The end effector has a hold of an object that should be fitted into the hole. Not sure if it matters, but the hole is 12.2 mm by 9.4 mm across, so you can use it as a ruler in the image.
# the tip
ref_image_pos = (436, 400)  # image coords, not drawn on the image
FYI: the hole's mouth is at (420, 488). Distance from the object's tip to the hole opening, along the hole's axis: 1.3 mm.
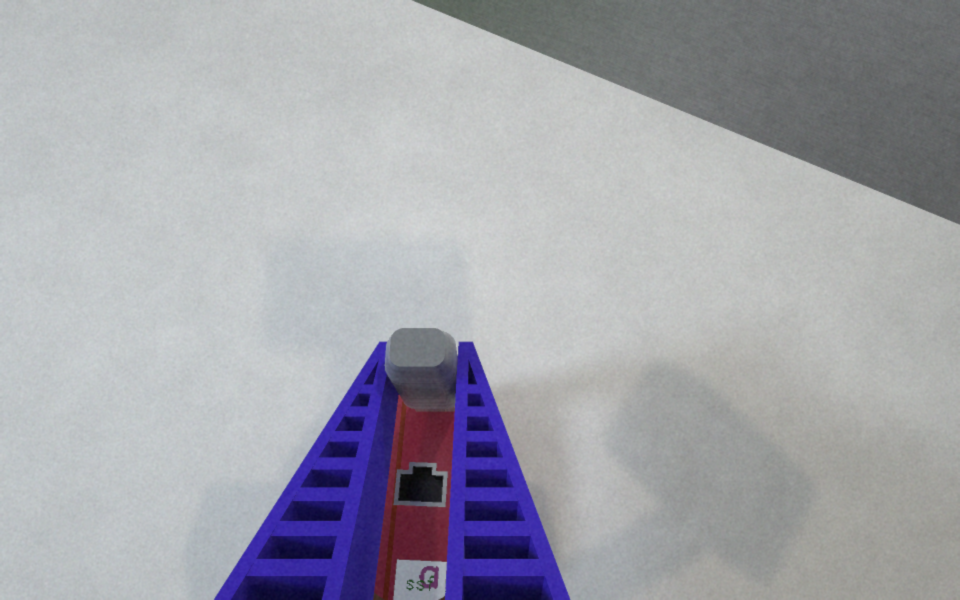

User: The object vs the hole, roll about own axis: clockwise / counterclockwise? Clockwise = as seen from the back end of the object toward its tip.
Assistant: Counterclockwise
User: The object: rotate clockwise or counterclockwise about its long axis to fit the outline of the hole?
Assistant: Clockwise
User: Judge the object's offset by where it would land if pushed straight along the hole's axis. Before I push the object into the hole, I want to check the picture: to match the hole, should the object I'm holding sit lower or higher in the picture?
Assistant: lower
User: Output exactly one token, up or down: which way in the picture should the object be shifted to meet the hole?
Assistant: down
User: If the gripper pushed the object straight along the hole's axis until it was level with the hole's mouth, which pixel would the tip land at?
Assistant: (436, 401)
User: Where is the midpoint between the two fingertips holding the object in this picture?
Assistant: (428, 363)
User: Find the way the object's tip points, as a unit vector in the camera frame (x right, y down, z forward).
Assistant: [0.01, 0.40, 0.92]
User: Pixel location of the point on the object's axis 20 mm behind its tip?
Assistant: (430, 383)
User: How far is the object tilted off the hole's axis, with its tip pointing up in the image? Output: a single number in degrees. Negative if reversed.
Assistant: 0
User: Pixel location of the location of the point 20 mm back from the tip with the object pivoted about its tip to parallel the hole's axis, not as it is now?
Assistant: (430, 383)
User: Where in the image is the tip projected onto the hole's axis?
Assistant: (420, 487)
